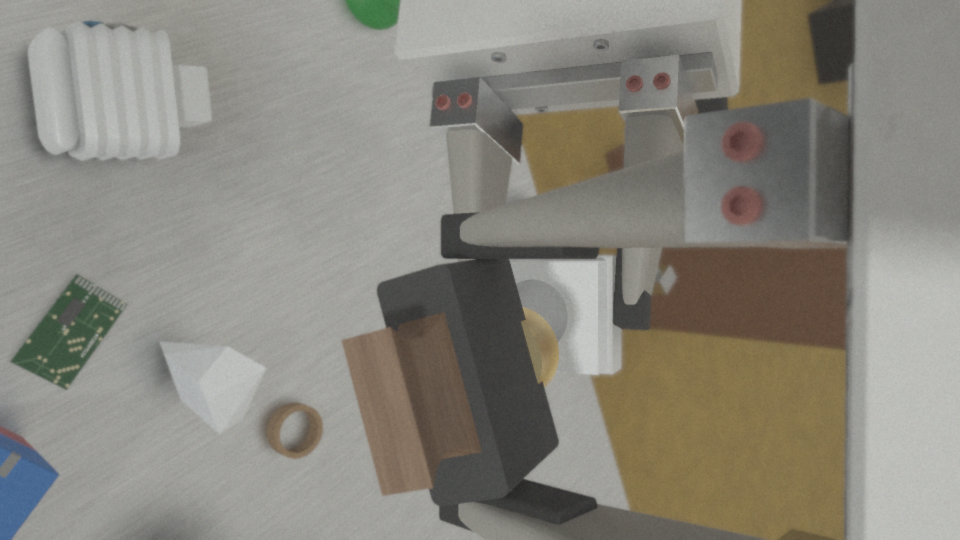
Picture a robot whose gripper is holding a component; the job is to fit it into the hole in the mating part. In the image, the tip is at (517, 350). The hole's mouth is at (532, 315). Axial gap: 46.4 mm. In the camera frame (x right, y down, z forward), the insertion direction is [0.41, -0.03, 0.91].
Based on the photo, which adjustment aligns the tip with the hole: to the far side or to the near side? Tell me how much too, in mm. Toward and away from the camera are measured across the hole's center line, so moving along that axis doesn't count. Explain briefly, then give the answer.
Tip at (517, 350), hole at (532, 315)
Gap along the axis ≈ 46.4 mm
Pushed straight in, it lands at (575, 329)
Its miss has a component of 36.7 px to the near side
Scale that way ≈ 3.18 px/mm
Offset = 36.7 / 3.18 = 11.5 mm
So: 11.5 mm to the far side

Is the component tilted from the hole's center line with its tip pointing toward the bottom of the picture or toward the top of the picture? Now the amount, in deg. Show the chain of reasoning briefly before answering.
Tip at (517, 350)
50 mm back along its center line: (411, 400)
If it were straight, that would be at (410, 388)
The difference has a component of 12.2 px toward the bottom of the picture
At about 5.86 px/mm, that's 12.2 / 5.86 = 2.1 mm
Its tail end leans asin(2.1 / 50) = 2° that way, so its tip points toward the top of the picture
So: 2° up

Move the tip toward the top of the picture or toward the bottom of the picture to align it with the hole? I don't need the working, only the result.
up

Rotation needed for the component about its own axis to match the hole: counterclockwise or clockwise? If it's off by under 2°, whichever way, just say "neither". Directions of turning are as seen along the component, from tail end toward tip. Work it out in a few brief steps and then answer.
Across its tip, its midline runs from (505, 309) to (528, 391)
Matched to the hole, that would run from (516, 307) to (517, 392)
So it's rolled about 15° counterclockwise
So: clockwise

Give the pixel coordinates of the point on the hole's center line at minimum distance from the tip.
(466, 332)
